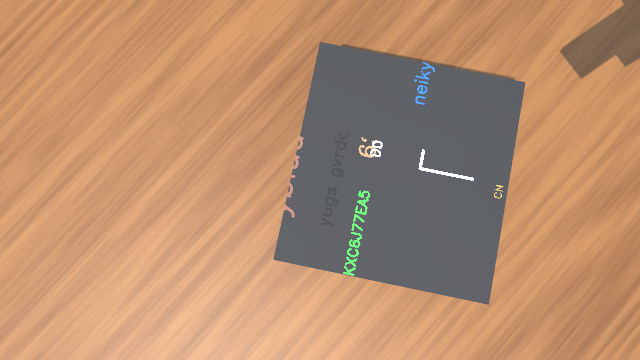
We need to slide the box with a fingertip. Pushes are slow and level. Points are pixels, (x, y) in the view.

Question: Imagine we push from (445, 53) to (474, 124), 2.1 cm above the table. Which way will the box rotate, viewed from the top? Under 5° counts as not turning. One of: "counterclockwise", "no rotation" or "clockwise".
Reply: clockwise
